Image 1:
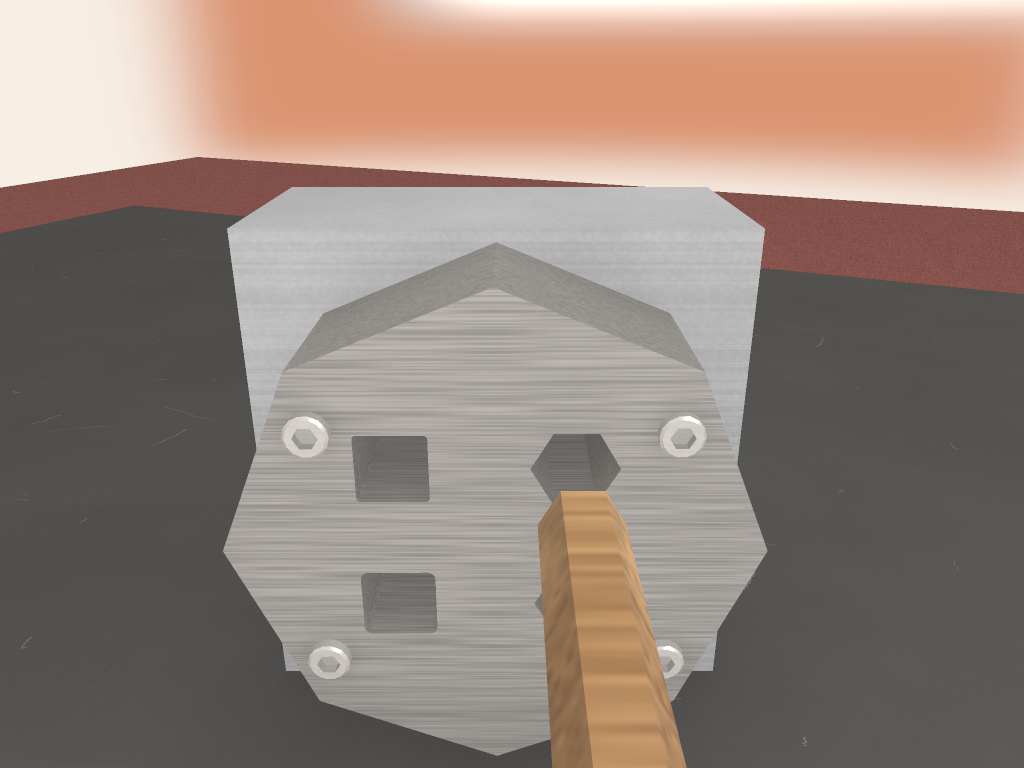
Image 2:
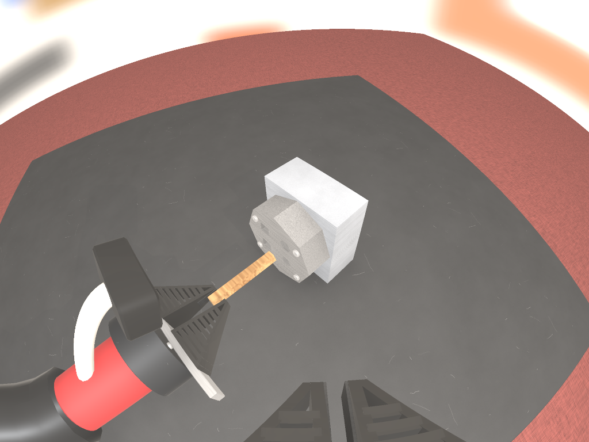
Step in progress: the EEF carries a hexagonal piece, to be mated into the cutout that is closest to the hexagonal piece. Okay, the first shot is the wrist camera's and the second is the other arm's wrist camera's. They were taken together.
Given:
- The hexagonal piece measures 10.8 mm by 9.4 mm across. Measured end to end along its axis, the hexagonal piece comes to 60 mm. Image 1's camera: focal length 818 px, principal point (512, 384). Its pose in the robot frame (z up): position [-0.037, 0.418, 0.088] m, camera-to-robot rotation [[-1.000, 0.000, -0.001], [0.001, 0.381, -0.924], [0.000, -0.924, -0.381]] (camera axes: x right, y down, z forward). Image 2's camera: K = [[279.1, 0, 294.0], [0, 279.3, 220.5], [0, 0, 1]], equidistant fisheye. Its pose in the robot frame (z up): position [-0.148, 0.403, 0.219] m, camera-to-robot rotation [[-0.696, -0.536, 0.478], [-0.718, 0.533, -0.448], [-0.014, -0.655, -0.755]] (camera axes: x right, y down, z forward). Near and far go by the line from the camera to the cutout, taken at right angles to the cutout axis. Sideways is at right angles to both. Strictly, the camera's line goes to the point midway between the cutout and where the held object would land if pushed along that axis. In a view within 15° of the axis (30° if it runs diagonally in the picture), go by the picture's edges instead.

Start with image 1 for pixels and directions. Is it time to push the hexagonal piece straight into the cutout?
Yes. It's lined up and straight, so slide it straight in.
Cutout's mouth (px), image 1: (575, 469)
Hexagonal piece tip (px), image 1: (581, 524)
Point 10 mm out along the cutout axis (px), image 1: (581, 506)
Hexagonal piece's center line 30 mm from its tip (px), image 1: (609, 704)
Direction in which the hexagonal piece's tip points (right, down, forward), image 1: [0.00, -0.37, 0.93]
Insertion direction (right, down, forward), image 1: [0.00, -0.38, 0.92]
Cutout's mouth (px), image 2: (284, 246)
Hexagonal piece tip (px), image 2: (271, 256)
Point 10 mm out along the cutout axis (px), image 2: (275, 253)
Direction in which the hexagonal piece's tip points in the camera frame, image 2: [0.72, -0.53, 0.46]
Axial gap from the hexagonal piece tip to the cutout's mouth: 14.1 mm
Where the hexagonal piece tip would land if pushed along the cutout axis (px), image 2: (284, 246)
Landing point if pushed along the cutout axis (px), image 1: (573, 469)
